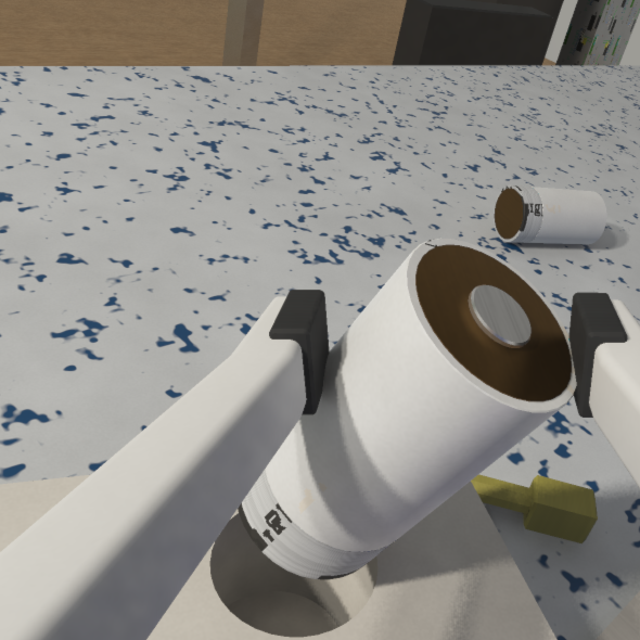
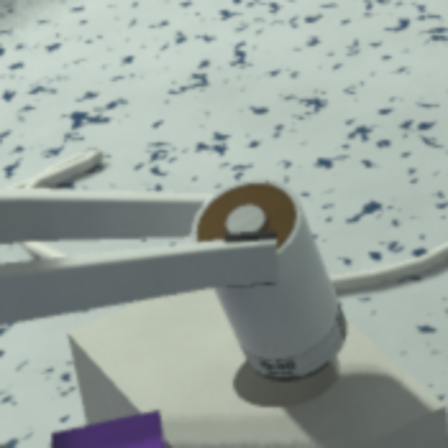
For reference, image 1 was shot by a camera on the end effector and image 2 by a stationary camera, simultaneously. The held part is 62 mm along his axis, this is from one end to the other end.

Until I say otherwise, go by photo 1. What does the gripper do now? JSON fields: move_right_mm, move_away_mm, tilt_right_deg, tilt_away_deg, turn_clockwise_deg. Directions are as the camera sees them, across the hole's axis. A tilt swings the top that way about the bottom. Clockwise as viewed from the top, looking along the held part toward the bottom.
{"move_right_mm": -0.3, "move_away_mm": -4.4, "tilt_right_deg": -20, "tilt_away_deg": 8, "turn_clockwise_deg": 0}
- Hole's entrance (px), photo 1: (296, 560)
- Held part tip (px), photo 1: (313, 499)
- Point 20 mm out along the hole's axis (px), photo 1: (312, 494)
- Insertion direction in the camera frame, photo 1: [-0.27, 0.80, 0.53]
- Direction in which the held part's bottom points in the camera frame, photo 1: [-0.57, 0.59, 0.57]
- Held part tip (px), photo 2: (295, 337)
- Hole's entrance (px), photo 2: (287, 374)
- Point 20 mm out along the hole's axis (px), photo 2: (279, 322)
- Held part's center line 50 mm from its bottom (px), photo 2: (255, 244)
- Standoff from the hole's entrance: 13.8 mm
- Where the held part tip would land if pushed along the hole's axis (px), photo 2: (301, 372)
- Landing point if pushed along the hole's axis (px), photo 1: (302, 543)
